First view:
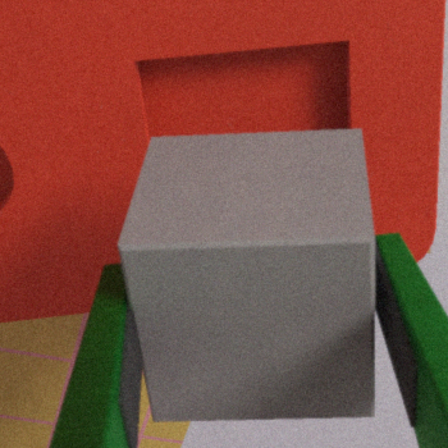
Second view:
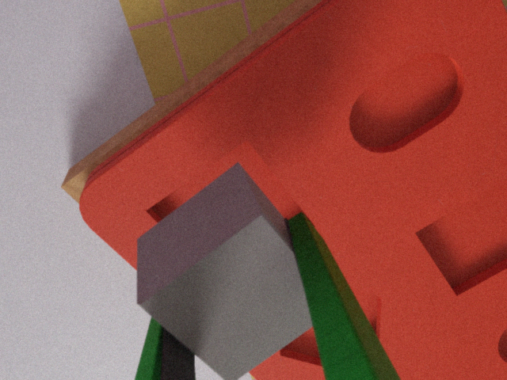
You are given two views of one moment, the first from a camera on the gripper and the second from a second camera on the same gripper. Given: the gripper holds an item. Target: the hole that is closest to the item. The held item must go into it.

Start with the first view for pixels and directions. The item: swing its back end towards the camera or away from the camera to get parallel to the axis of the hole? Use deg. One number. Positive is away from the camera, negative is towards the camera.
0
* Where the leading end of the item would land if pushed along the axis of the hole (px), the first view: (255, 165)
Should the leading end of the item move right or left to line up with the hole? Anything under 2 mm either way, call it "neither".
neither
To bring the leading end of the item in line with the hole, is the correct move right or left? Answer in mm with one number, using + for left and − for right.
+0.3
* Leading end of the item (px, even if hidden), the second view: (225, 241)
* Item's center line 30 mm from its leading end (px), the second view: (243, 303)
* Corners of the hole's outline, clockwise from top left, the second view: (145, 211), (247, 140), (315, 226), (220, 286)
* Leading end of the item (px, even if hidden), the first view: (263, 216)
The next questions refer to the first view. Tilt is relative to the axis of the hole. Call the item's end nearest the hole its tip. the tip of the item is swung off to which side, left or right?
right
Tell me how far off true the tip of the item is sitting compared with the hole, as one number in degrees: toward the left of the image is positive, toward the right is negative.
-7°
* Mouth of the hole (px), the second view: (232, 219)
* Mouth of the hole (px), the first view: (251, 144)
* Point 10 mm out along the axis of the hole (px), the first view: (254, 170)
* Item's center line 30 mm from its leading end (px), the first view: (255, 334)
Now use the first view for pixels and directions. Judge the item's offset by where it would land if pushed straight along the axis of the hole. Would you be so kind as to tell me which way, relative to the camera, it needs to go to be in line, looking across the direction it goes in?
Toward the camera
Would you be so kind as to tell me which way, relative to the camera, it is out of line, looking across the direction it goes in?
Away from the camera
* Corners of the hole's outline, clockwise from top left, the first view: (134, 61), (349, 40), (352, 216), (162, 237)
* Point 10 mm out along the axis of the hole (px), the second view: (235, 236)
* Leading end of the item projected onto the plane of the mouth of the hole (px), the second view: (222, 209)
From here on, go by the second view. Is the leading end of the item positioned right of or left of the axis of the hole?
Left
